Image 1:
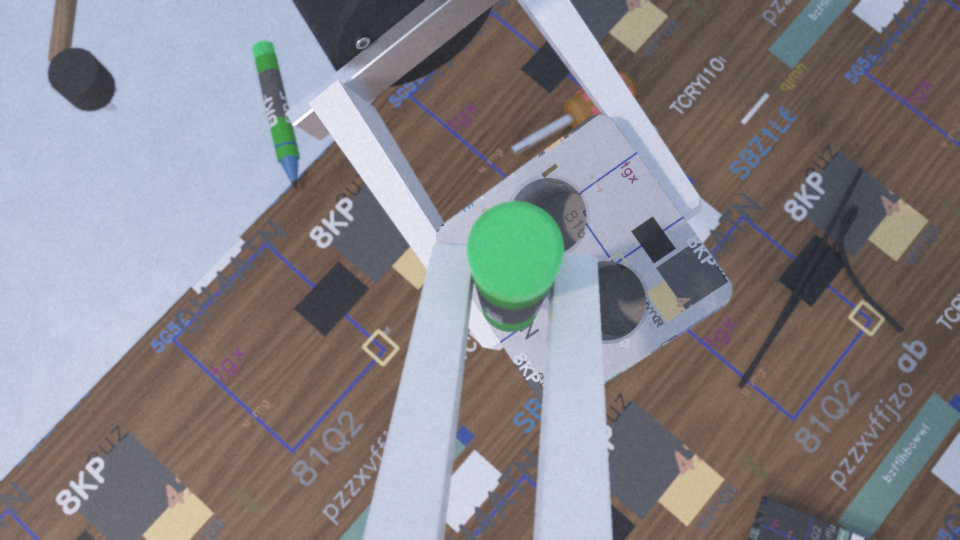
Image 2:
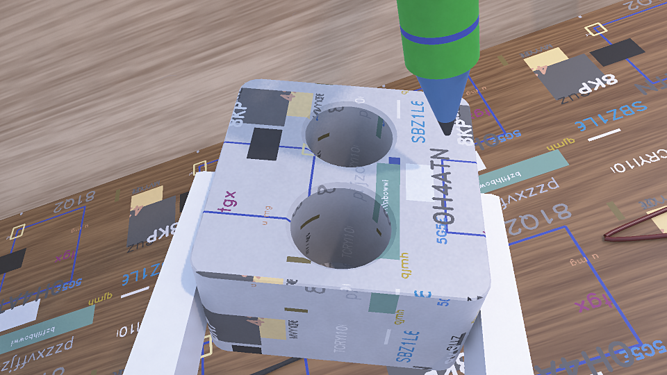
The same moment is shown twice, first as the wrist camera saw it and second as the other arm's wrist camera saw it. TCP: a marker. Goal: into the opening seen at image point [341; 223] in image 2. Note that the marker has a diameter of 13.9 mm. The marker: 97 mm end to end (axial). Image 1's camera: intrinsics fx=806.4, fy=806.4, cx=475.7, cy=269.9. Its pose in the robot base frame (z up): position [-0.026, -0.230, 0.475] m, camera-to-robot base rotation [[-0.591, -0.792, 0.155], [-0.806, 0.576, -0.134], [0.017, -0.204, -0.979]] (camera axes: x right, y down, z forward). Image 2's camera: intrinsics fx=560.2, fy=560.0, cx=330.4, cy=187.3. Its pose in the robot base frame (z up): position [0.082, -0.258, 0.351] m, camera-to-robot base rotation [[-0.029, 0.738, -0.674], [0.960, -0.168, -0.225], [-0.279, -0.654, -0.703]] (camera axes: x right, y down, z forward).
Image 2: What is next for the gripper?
Tilt the marker's back end 14° right, pivoting on its leading end. Move the marker 19 mm left and 19 mm toward the camera. Then guide it straight in.
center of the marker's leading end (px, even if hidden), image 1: [509, 310]
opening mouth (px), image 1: [547, 216]
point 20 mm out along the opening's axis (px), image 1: [533, 208]
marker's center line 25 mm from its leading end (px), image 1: [510, 300]
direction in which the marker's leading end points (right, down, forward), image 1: [0.03, 0.14, 0.99]
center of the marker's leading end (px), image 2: [447, 133]
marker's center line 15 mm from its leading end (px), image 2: [443, 75]
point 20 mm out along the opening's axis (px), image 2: [346, 156]
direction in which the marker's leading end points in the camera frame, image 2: [0.20, 0.68, 0.70]
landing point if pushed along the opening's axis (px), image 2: [437, 173]
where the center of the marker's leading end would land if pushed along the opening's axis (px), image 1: [519, 309]
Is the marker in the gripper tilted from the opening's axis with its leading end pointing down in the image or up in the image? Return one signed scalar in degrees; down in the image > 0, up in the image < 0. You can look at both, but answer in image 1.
6
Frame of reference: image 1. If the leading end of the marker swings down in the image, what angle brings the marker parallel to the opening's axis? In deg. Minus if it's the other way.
-6
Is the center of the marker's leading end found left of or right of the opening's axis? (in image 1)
left
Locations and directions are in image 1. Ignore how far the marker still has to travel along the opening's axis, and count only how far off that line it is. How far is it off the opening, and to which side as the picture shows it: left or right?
8 mm to the left
